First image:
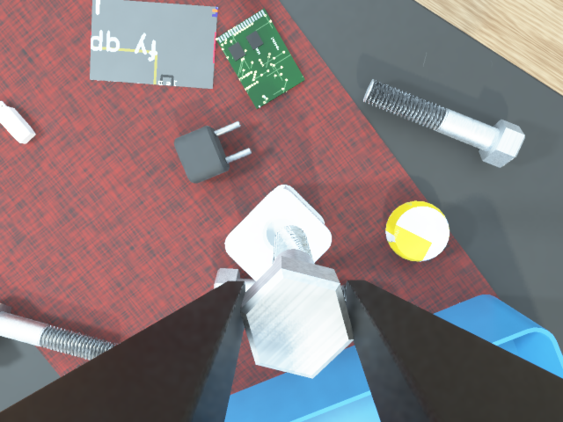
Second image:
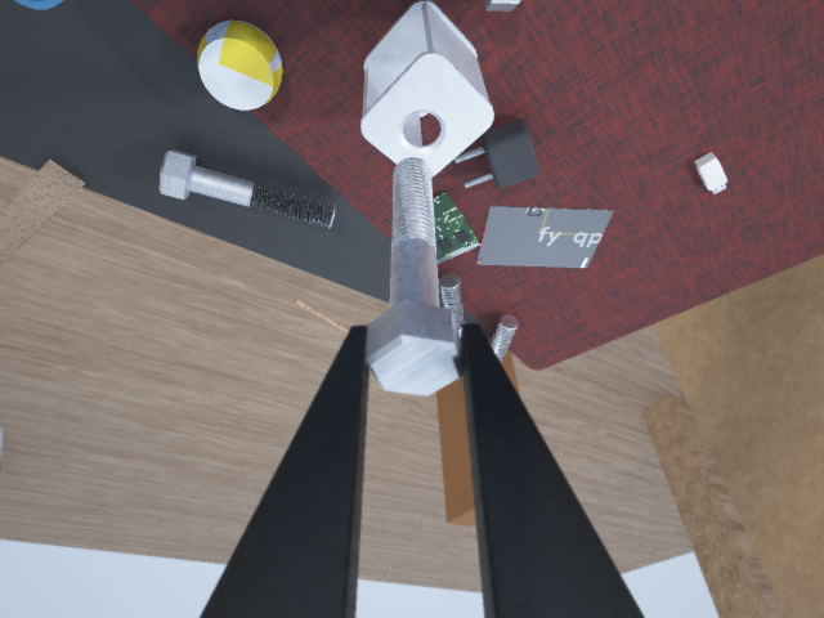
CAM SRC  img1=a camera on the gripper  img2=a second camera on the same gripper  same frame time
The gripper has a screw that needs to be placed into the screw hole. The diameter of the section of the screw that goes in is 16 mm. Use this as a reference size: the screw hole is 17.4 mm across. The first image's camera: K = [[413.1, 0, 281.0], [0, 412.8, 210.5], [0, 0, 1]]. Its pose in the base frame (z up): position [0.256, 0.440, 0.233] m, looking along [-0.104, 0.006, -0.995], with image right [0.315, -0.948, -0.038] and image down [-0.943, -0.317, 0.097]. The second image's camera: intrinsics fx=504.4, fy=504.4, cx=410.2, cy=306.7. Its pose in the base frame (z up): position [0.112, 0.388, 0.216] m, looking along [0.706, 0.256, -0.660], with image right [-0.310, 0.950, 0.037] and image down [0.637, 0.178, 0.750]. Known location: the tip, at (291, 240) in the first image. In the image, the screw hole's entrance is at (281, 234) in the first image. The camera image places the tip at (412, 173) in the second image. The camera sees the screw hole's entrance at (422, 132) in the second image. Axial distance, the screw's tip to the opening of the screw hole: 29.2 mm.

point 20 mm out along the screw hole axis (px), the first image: (280, 240)
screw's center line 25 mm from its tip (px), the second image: (413, 209)
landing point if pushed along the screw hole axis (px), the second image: (409, 135)
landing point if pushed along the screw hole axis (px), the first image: (291, 231)
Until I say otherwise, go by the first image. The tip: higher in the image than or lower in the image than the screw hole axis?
higher
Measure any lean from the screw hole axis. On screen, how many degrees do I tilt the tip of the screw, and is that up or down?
2°, down
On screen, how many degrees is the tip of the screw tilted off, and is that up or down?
2°, up
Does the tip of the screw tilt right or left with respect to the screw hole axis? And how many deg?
left, 2°
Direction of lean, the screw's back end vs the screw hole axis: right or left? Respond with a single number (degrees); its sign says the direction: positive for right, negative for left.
2
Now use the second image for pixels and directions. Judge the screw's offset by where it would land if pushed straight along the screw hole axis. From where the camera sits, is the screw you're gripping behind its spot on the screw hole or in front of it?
Behind
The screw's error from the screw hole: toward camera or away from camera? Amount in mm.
Away from camera, 1 mm.
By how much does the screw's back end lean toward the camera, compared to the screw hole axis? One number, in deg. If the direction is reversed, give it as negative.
2
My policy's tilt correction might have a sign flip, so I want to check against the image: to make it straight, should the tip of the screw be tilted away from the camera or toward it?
The tip should be tilted toward the camera.
